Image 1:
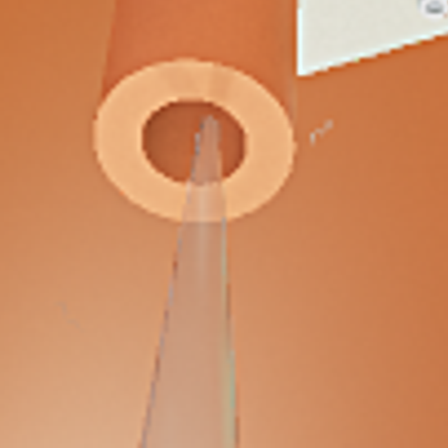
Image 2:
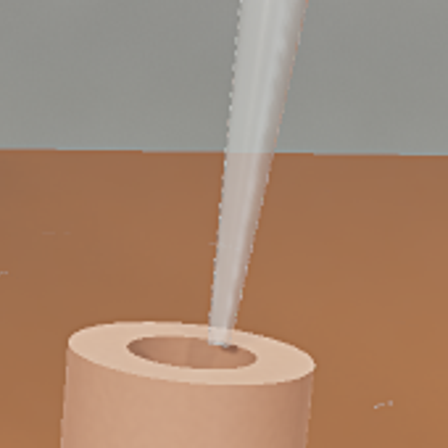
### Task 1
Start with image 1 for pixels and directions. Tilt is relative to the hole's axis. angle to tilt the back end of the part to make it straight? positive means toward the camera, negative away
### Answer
-11°

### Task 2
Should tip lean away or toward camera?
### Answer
toward

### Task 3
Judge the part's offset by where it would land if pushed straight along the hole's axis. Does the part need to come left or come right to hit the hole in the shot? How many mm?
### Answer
Left, 1.2 mm

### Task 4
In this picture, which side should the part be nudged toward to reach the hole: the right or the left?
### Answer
It should be nudged toward the left.

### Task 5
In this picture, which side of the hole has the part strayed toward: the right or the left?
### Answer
It has strayed toward the right.

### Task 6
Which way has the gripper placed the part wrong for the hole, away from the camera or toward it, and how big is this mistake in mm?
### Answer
Toward the camera, 2.5 mm.

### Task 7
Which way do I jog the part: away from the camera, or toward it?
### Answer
away
